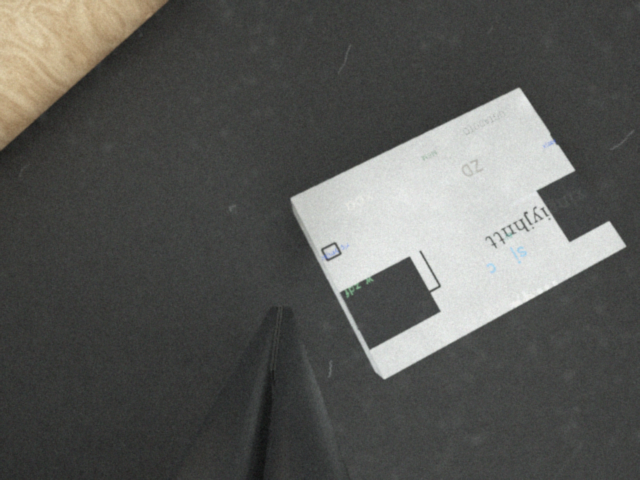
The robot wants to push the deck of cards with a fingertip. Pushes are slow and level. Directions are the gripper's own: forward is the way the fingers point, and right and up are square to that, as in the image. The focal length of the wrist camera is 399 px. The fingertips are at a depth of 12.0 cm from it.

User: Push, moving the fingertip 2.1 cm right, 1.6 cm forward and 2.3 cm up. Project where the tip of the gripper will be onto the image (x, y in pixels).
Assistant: (349, 226)

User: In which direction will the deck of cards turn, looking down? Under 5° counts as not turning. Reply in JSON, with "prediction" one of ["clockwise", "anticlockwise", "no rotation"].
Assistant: {"prediction": "clockwise"}
